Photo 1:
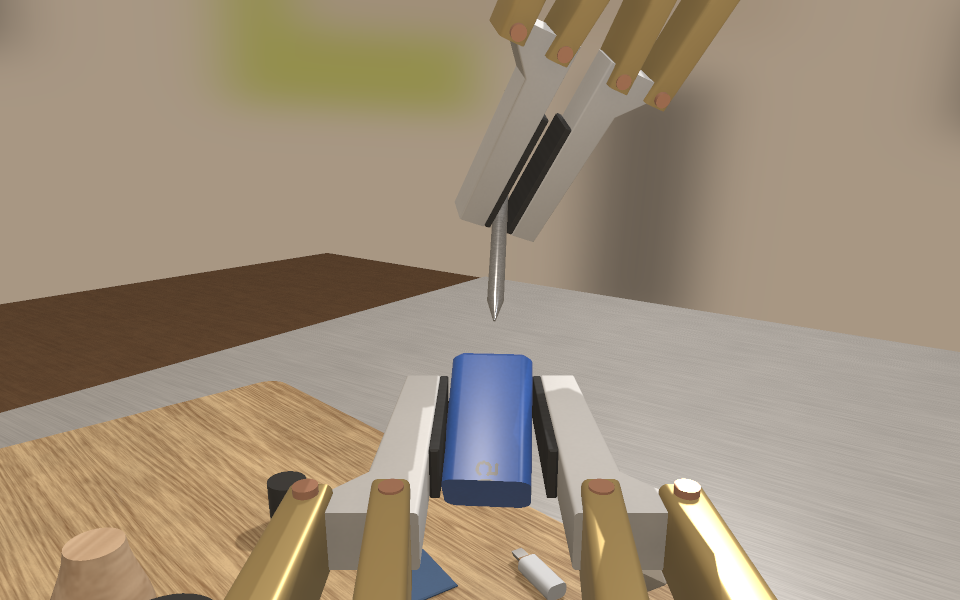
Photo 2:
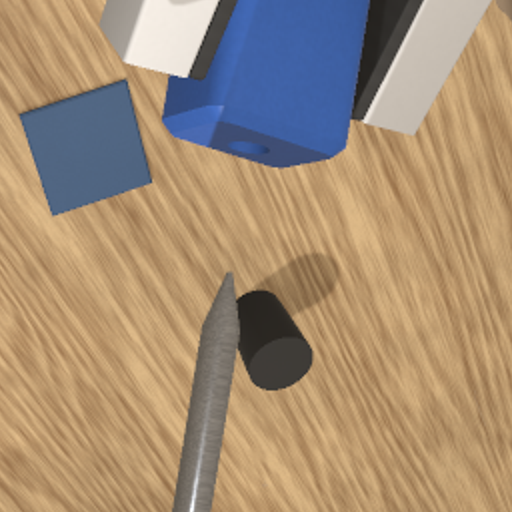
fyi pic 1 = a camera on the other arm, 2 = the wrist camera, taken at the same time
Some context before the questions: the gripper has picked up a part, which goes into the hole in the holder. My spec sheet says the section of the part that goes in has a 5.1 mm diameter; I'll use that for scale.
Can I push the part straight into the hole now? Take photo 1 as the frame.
Yes. It's lined up and straight, so slide it straight in.
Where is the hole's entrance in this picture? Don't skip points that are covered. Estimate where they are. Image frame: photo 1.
(492, 369)
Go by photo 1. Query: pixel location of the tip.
(494, 320)
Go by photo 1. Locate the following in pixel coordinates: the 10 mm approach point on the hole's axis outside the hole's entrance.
(493, 339)
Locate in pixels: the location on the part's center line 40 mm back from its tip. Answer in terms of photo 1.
(499, 224)
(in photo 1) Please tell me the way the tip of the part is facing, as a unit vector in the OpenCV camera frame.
[-0.06, 0.79, -0.61]
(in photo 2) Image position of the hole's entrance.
(248, 147)
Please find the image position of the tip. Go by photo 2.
(230, 272)
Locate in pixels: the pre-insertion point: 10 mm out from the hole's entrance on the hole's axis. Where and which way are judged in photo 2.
(236, 222)
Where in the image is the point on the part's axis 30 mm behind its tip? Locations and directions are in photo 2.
(194, 495)
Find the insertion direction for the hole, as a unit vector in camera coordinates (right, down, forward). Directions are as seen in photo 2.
[0.16, -0.99, 0.01]
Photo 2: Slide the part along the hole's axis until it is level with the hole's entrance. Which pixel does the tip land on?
(250, 147)
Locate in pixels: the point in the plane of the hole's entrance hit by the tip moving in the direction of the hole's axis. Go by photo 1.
(491, 368)
